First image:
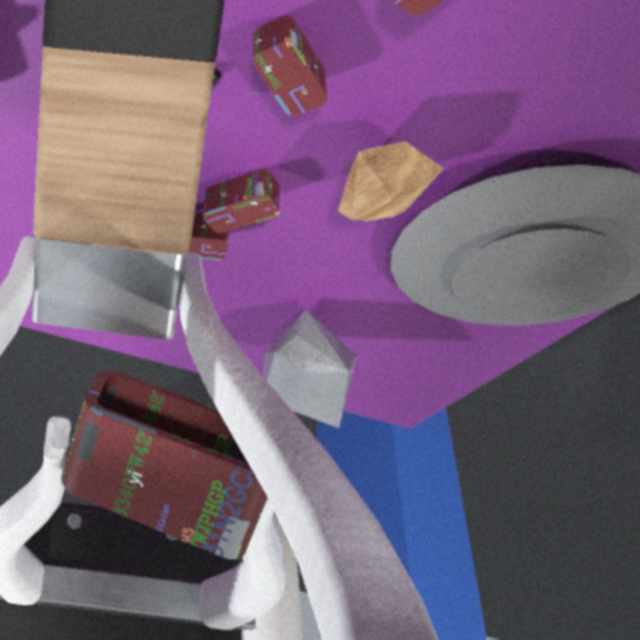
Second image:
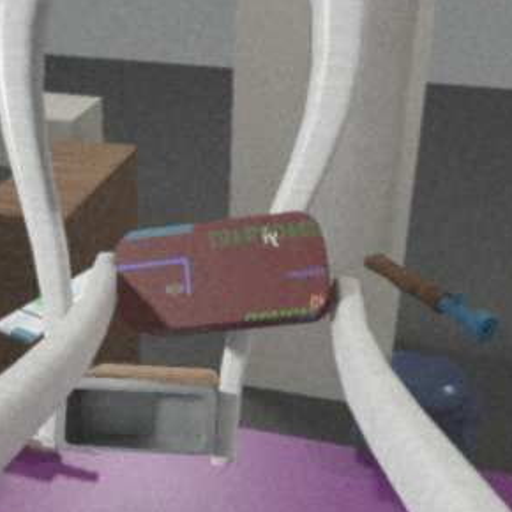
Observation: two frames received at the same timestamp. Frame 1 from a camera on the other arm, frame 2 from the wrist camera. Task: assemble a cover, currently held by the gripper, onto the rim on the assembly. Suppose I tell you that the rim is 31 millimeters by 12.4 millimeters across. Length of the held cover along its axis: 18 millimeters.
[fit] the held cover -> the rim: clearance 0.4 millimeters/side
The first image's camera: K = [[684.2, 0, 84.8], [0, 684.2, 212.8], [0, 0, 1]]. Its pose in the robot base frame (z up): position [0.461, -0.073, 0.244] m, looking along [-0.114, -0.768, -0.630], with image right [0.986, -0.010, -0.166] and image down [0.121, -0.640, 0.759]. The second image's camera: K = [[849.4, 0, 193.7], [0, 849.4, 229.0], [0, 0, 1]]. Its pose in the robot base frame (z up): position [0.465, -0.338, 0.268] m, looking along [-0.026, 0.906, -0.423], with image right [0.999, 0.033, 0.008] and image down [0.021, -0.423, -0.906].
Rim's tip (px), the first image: [104, 317]
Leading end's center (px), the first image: [182, 418]
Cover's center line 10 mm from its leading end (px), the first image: [167, 463]
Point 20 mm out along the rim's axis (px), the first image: [96, 394]
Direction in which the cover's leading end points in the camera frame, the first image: [0.26, -0.93, -0.27]
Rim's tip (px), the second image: [135, 419]
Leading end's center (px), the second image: [233, 284]
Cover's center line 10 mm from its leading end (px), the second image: [225, 277]
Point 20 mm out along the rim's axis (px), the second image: [124, 433]
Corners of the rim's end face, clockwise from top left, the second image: [57, 383], [217, 391], [214, 456], [53, 448]
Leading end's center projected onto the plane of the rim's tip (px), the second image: [233, 285]
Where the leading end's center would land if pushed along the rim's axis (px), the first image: [185, 398]
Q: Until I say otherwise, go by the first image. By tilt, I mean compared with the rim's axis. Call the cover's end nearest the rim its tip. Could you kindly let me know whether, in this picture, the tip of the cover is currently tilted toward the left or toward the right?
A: The tip is tilted toward the right.
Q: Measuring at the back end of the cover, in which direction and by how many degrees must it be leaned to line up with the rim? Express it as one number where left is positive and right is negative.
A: -10°
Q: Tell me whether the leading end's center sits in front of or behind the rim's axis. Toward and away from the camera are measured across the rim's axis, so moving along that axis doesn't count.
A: In front
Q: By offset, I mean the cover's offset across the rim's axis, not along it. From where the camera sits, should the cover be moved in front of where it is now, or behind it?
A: behind
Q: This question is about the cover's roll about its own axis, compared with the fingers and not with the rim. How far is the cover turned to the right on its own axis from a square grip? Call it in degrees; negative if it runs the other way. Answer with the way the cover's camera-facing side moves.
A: -11
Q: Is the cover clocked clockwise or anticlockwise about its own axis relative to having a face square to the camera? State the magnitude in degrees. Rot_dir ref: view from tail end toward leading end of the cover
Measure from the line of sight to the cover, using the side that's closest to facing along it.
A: 3° clockwise
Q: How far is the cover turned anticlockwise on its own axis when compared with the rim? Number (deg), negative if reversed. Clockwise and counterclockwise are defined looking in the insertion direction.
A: 8
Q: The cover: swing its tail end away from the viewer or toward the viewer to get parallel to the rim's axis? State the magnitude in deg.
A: 5° away
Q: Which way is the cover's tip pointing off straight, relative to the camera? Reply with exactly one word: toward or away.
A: away
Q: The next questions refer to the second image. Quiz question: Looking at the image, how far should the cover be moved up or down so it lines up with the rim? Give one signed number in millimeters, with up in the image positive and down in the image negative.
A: -26 mm
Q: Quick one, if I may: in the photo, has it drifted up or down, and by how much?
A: Up, 26 mm
